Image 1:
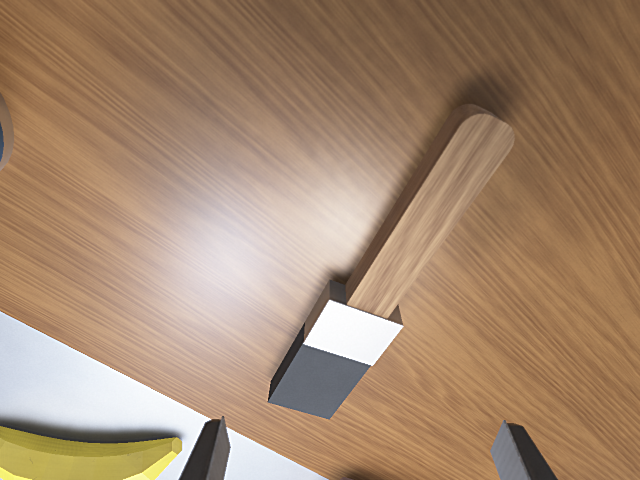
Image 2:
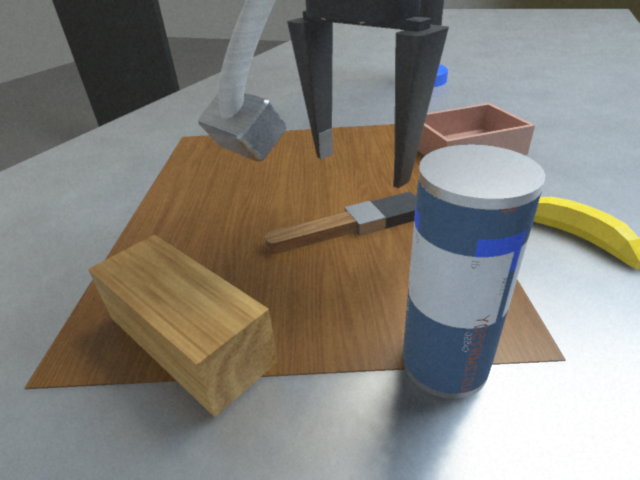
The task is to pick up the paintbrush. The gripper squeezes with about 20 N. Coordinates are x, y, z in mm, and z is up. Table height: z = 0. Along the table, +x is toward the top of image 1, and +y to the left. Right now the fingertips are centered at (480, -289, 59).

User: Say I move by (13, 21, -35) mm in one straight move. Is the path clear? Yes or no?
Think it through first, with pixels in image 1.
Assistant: Path of the gripper's tip: (361, 433) to (296, 319)
Height above the table: 59 mm to 24 mm
Nothing is in the way.
Answer: Yes

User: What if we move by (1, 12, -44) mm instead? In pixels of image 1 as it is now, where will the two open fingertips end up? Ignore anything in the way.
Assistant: (221, 323) and (424, 325)

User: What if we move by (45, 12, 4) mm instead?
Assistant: (147, 336) and (500, 340)

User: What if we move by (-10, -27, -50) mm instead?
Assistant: (319, 332) and (510, 335)

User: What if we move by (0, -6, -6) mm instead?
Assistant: (249, 414) and (507, 417)

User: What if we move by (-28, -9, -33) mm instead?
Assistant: (274, 395) and (470, 397)
